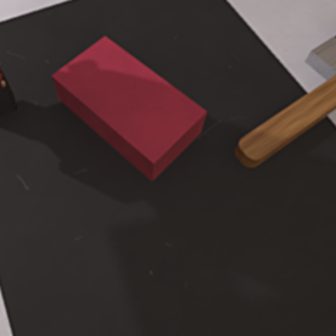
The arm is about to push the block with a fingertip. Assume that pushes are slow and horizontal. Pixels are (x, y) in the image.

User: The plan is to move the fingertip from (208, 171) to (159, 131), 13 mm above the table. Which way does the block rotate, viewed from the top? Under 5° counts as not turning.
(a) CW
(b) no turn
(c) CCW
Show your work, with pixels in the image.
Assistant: In the image, it goes mostly left.
The center of mass is at (127, 104).
The push's line passes through the center of mass.
Pushing left, through the center of mass, slides it with almost no turn.
Answer: b
